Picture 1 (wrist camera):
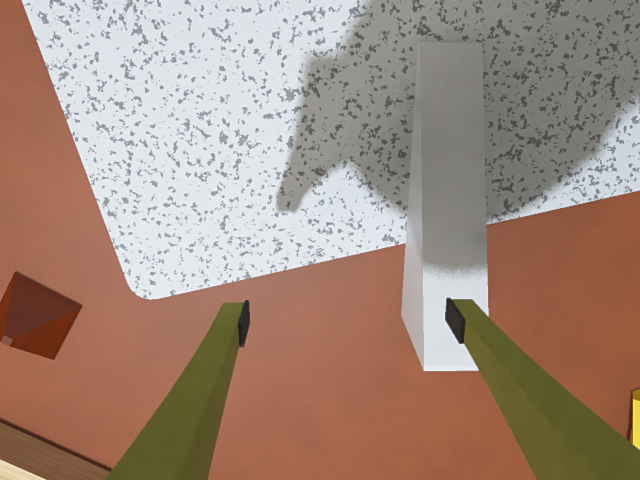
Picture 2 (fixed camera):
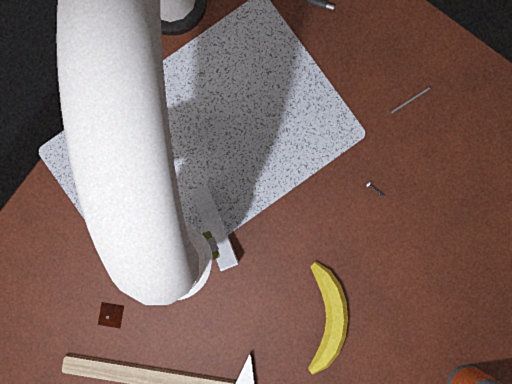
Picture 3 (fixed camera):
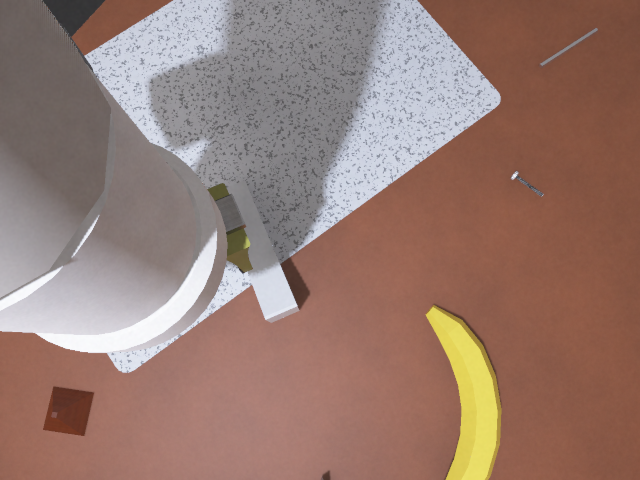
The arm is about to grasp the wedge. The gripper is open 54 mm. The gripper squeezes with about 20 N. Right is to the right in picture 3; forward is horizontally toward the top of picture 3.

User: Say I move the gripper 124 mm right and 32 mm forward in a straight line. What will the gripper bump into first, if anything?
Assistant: Nothing
